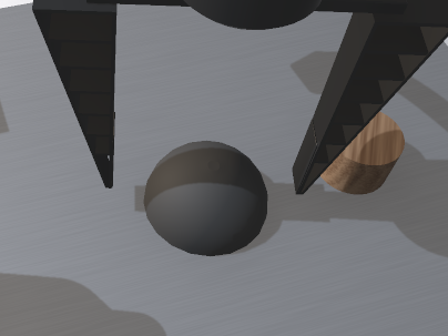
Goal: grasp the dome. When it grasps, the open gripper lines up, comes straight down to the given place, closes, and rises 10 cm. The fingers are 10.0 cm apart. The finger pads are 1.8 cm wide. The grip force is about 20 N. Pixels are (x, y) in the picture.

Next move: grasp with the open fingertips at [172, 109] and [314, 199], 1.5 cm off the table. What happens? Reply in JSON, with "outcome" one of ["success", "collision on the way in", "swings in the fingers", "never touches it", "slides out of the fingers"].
{"outcome": "slides out of the fingers"}
